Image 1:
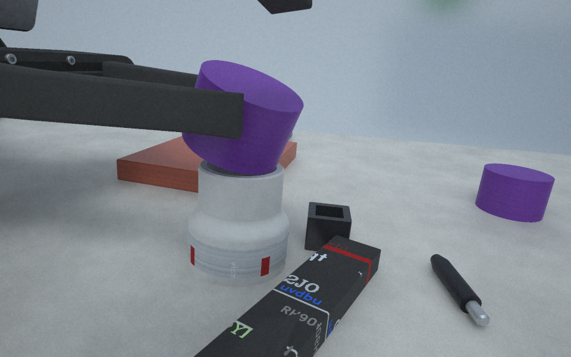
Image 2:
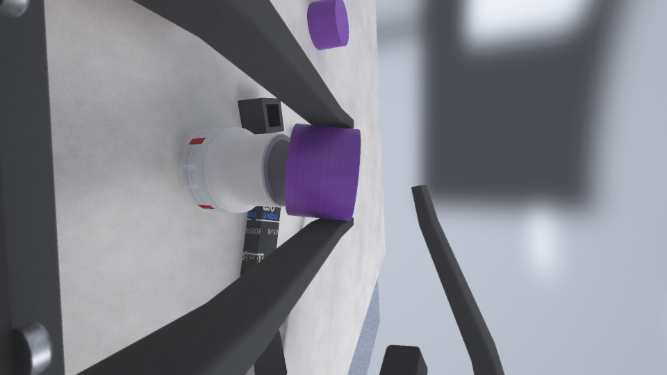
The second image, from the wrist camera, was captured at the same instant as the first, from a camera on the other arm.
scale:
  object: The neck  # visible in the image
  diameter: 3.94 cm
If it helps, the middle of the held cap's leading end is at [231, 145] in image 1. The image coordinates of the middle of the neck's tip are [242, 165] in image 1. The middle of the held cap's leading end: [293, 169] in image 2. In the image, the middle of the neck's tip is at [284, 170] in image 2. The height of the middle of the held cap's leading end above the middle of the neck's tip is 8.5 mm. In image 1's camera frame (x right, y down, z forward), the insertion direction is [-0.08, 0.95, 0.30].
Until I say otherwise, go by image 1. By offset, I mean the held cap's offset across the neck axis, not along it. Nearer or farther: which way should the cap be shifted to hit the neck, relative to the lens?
Nearer
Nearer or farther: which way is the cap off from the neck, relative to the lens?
Farther
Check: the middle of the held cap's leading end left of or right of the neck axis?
Left
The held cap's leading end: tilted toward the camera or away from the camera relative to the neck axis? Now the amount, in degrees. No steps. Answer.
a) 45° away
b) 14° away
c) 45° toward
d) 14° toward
b
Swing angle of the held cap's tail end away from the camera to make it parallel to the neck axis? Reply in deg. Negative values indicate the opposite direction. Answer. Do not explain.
14
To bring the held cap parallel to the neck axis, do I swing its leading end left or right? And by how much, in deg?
Right, 16°
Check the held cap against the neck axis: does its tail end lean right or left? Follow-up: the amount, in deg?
Right, 16°
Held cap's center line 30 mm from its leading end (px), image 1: [253, 86]
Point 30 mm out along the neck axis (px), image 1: [245, 99]
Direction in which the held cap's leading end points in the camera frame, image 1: [-0.38, 0.80, 0.47]
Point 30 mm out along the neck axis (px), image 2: [337, 170]
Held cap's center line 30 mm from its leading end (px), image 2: [352, 175]
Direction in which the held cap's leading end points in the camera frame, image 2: [-1.00, -0.09, -0.02]
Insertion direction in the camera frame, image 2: [-0.94, -0.02, 0.35]
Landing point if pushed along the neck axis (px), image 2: [278, 169]
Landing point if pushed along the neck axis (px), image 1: [230, 163]
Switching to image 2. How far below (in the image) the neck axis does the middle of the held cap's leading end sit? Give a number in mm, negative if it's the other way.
-0.3
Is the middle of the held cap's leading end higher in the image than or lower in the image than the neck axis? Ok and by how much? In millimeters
Higher, 0.3 mm
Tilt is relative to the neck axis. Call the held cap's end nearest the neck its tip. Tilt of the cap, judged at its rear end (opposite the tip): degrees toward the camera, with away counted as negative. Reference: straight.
-21°
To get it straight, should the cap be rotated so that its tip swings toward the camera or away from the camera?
Away from the camera
